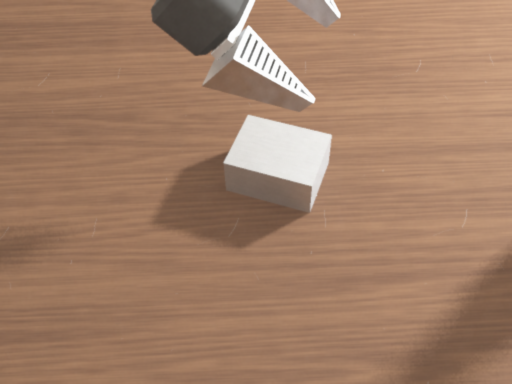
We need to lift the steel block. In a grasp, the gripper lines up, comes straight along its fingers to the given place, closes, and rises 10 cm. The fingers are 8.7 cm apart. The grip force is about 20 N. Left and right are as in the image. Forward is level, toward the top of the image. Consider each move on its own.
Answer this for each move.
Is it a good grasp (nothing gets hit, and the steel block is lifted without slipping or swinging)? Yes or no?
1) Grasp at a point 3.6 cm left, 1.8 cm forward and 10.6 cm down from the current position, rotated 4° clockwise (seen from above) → No
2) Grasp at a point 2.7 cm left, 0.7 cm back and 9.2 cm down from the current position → Yes
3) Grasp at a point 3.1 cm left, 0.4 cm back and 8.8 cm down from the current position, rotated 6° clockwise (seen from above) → Yes
